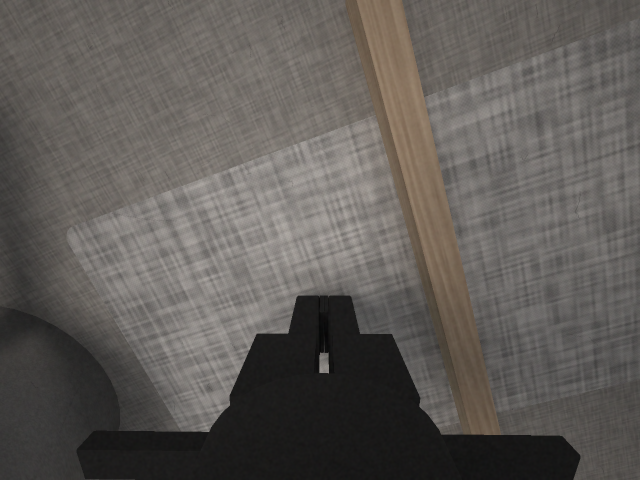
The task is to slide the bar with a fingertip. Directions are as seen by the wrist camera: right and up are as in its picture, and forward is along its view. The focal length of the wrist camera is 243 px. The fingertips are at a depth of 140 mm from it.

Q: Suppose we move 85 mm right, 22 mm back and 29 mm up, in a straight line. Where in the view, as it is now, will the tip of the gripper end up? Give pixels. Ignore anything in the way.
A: [499, 268]

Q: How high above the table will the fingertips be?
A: 18 mm

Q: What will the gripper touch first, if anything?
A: The bar
